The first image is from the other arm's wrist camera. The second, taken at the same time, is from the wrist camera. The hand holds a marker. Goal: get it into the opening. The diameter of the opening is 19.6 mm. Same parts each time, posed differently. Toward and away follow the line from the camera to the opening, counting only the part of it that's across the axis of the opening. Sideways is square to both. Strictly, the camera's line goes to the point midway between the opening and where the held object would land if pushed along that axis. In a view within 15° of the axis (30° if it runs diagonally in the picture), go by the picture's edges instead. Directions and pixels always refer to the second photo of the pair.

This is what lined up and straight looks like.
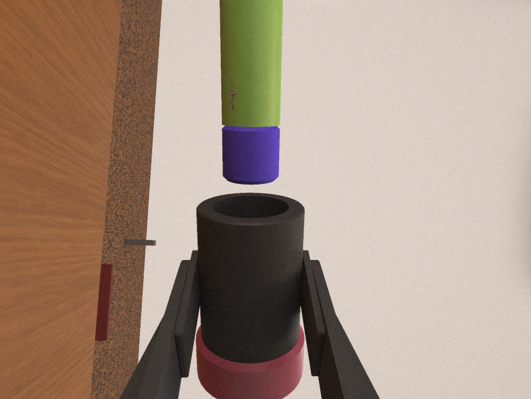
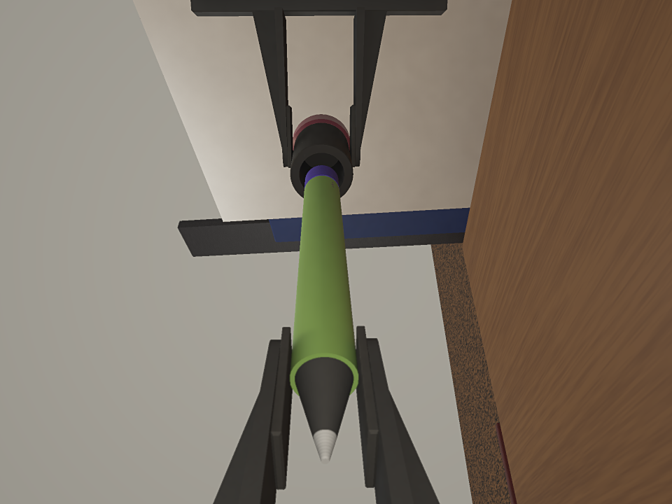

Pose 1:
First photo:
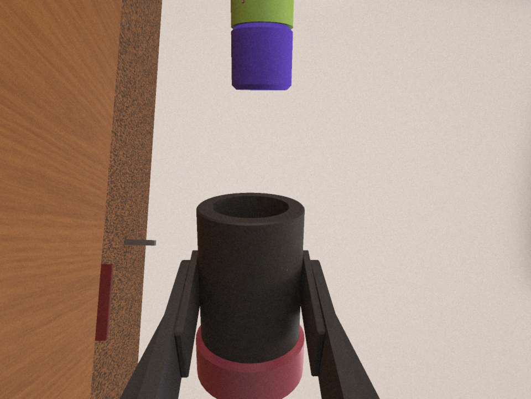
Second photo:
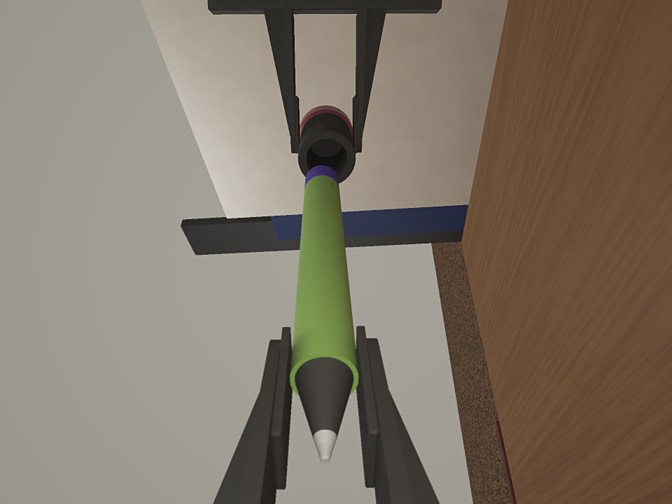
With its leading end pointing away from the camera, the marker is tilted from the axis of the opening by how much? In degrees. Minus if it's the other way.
-0.2
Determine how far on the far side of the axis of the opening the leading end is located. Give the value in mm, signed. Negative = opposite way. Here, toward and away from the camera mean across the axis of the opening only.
0.2
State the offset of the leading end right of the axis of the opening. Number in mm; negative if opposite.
-2.4
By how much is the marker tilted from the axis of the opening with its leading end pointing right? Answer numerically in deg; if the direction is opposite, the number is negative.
-0.1
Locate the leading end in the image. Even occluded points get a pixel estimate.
(321, 180)
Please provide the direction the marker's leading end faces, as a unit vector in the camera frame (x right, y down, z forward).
[-0.02, -0.49, 0.87]

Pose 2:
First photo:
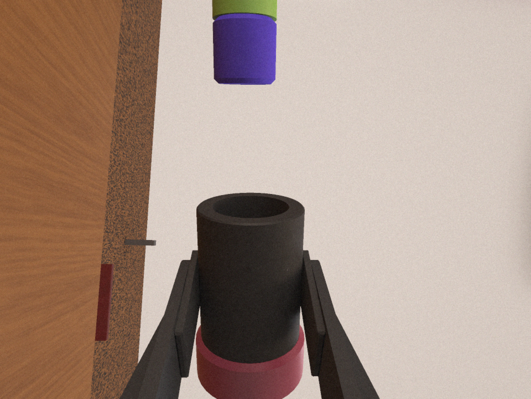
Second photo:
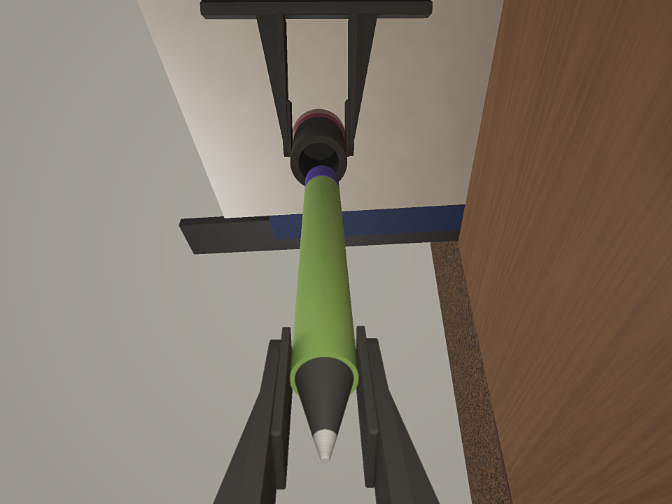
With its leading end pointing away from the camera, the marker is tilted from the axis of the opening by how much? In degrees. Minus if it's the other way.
0.1
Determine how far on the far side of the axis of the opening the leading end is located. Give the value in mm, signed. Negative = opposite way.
-2.0
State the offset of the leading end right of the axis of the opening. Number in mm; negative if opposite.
1.4
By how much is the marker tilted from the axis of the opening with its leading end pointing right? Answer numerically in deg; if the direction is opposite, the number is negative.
0.0
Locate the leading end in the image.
(321, 180)
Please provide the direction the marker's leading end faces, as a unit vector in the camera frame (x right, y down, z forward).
[-0.02, -0.48, 0.87]

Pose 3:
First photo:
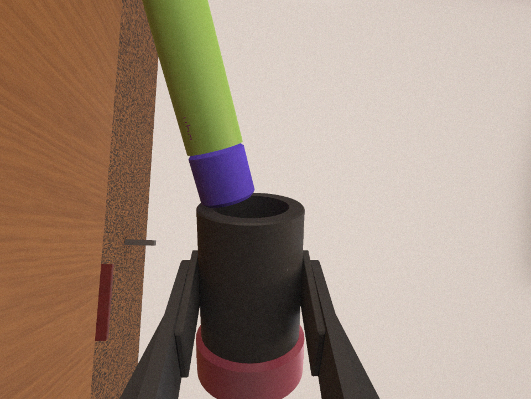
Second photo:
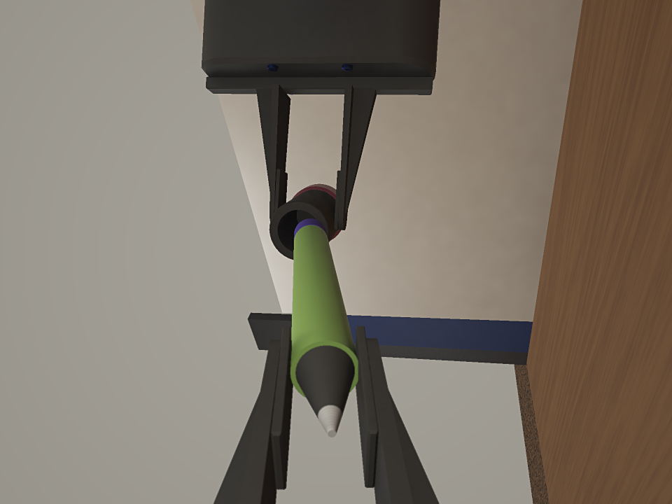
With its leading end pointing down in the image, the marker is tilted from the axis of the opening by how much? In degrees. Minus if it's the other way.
-0.8
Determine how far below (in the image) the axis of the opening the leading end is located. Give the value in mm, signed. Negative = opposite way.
0.3
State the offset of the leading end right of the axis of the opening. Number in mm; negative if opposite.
5.5
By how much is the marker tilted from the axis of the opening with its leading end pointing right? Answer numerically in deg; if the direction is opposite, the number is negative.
-13.9
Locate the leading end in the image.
(310, 233)
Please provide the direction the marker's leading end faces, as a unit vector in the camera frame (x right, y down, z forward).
[-0.07, -0.28, 0.96]

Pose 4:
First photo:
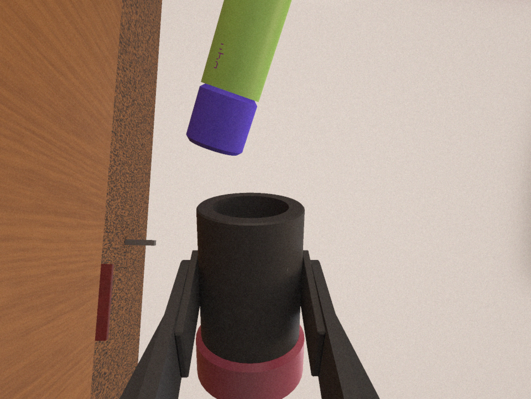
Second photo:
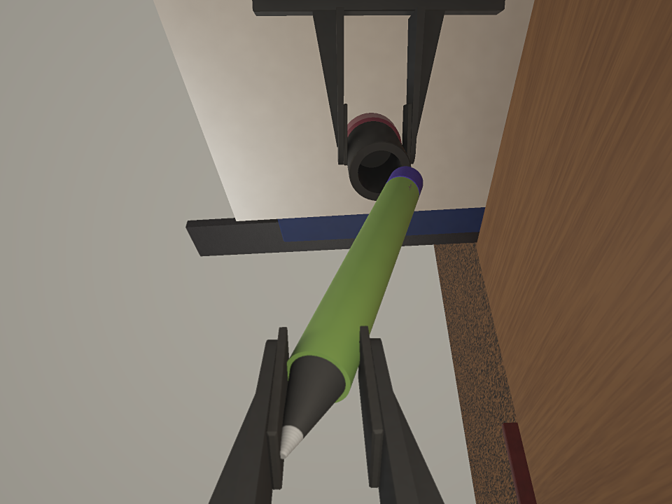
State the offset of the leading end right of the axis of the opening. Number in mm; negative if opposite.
8.7
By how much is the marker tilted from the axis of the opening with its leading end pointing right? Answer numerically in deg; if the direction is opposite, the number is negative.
16.8
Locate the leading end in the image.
(406, 181)
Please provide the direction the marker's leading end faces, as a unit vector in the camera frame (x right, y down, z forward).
[0.29, -0.47, 0.83]

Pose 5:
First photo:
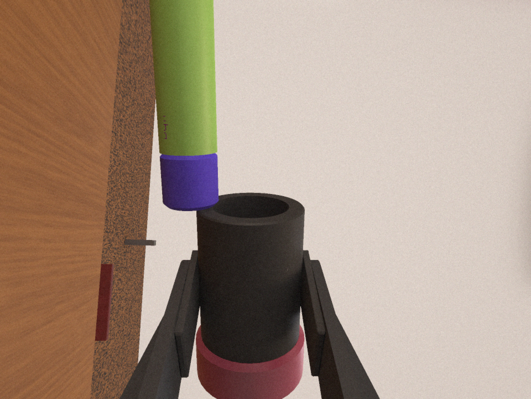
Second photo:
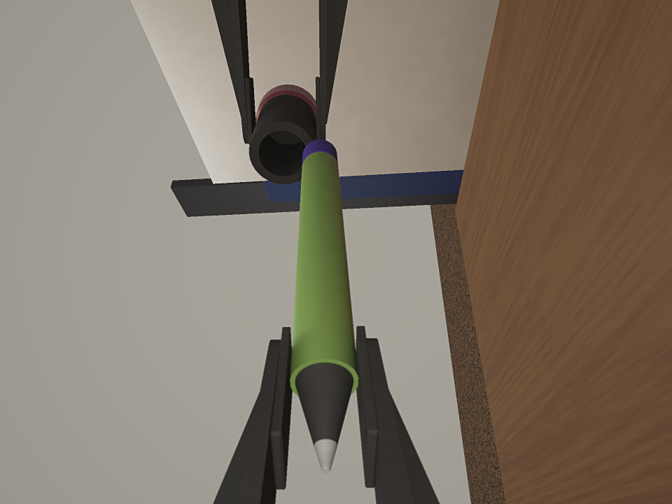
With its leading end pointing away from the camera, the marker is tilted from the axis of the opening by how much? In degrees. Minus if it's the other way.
-0.7
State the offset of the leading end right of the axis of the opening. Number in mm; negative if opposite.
15.1
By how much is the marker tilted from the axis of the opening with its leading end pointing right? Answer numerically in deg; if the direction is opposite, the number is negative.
-0.4
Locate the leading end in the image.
(320, 154)
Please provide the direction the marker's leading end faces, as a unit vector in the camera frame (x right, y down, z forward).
[-0.02, -0.57, 0.82]
